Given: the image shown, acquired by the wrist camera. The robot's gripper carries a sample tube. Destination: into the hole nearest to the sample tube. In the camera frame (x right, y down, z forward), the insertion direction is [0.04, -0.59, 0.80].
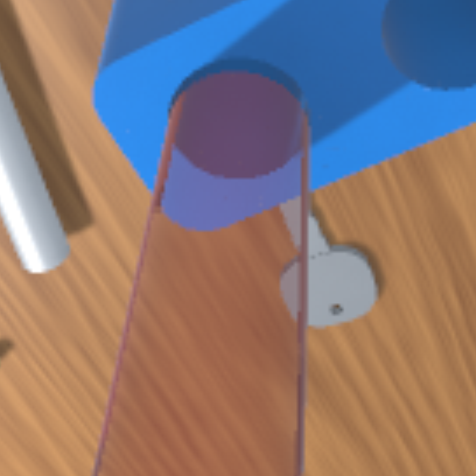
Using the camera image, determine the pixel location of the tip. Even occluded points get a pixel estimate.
(238, 130)

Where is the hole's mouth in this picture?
(238, 120)

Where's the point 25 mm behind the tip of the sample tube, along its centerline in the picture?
(230, 207)

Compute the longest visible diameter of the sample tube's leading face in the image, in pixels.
127

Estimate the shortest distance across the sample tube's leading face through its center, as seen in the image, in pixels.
107

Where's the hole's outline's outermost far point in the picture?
(239, 179)

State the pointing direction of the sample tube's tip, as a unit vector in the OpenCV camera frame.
[0.10, -0.59, 0.80]

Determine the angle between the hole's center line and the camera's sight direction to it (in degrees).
31

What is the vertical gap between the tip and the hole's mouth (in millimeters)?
3.8

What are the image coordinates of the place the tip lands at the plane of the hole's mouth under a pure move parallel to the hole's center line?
(238, 120)

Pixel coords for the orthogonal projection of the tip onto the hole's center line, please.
(238, 130)

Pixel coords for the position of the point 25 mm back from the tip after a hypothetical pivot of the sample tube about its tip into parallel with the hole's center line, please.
(239, 207)

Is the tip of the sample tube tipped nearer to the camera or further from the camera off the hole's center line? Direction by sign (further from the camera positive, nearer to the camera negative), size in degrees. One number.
0

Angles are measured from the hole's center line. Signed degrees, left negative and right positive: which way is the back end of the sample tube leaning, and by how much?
-4°

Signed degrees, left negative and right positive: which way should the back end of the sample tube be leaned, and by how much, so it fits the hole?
+4°
